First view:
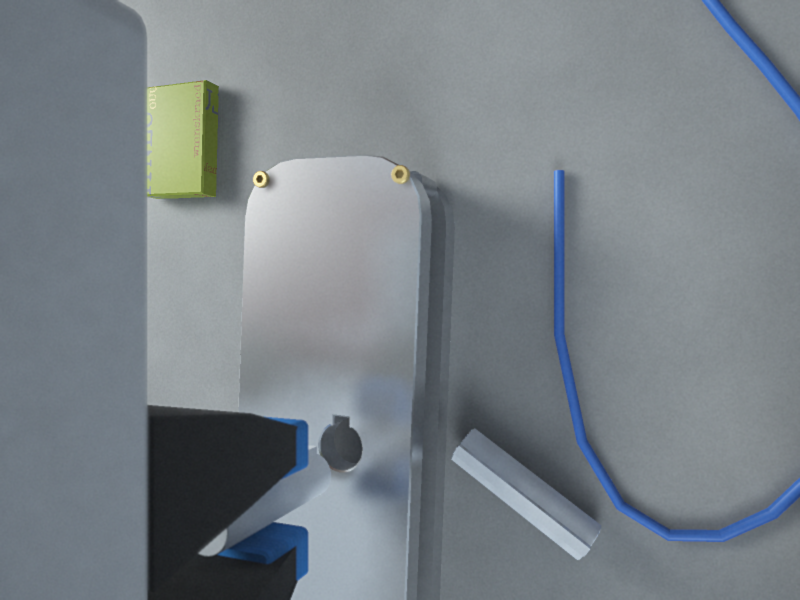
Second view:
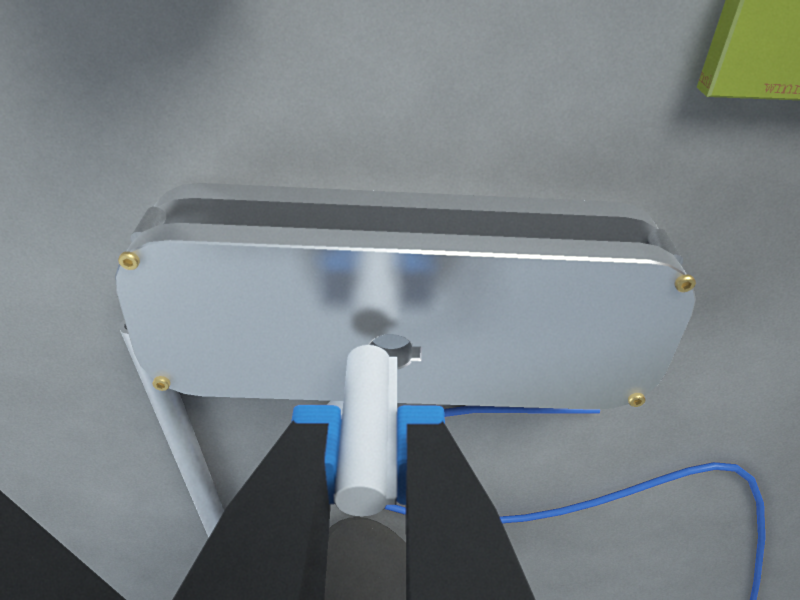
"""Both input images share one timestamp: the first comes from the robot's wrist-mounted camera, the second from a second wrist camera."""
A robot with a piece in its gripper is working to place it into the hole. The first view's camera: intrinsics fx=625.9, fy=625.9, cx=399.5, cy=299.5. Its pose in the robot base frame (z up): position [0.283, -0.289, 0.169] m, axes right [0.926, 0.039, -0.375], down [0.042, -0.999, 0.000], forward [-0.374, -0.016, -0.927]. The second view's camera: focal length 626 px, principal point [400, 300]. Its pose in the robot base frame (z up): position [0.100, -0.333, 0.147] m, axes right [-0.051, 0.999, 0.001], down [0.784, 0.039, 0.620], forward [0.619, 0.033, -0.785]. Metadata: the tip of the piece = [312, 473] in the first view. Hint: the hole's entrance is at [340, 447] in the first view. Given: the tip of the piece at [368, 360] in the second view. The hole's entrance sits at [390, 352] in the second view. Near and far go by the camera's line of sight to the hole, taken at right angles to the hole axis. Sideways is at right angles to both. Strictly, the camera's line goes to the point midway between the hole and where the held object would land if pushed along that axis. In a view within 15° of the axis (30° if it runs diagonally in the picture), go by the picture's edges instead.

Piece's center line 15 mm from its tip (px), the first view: [278, 490]
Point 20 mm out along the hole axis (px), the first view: [298, 466]
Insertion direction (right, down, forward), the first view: [0.37, 0.00, 0.93]
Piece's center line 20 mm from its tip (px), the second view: [365, 423]
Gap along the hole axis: 7.0 mm
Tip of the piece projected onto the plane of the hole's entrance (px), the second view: [369, 341]
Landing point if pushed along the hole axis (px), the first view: [326, 466]
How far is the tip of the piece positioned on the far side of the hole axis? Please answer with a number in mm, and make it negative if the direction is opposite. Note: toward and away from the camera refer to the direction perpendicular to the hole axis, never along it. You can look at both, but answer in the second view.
-3.8
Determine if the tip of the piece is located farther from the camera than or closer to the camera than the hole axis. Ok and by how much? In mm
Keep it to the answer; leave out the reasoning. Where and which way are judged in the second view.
3.8 mm closer
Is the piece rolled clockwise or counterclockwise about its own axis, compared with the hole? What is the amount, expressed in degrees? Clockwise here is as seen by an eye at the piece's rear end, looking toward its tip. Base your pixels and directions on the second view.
2° counterclockwise
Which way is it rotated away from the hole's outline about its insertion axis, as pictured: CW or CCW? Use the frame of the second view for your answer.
CCW
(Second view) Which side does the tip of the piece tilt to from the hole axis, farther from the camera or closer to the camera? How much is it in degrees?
0°
